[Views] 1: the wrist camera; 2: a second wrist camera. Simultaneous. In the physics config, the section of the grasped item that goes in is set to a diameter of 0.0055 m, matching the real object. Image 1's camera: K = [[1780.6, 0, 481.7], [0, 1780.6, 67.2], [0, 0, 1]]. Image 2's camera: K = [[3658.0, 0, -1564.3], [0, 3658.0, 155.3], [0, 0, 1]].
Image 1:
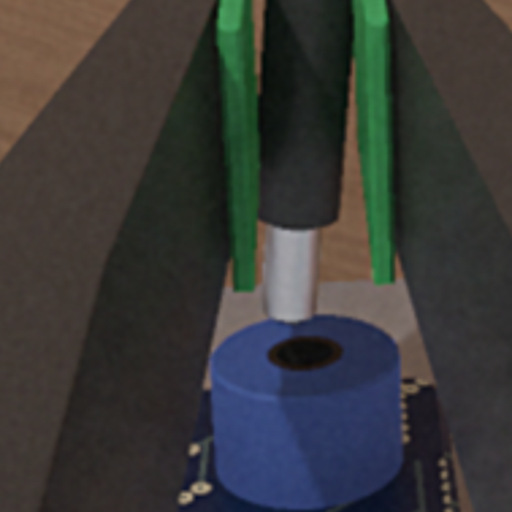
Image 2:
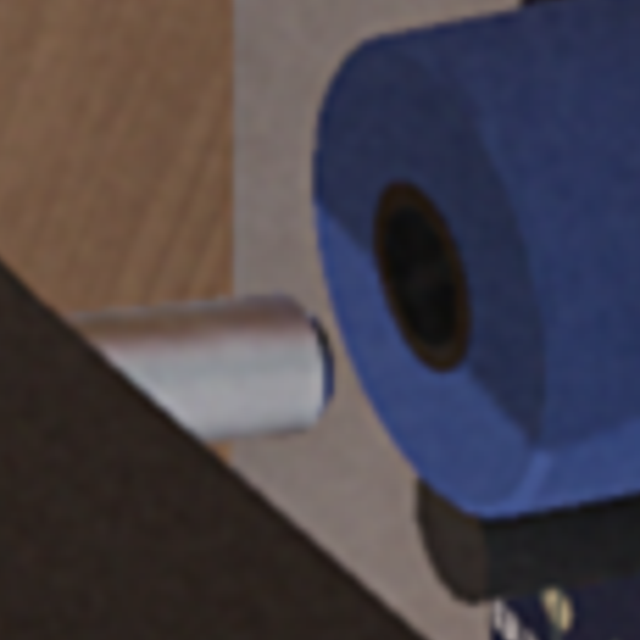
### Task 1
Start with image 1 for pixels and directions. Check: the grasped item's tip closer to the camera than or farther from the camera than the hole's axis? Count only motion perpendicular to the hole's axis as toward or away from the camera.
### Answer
closer
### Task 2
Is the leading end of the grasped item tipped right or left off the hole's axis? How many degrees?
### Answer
6° left
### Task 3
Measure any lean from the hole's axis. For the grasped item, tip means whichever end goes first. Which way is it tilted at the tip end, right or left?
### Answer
left
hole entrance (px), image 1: (305, 353)
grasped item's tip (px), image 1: (288, 316)
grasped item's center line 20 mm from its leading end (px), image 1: (301, 124)
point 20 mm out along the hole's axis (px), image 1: (296, 167)
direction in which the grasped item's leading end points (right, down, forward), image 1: [-0.10, 0.95, 0.29]
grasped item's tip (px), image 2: (310, 361)
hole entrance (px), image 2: (421, 276)
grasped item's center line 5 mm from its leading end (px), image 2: (180, 374)
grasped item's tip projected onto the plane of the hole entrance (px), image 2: (448, 335)
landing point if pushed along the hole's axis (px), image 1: (290, 363)
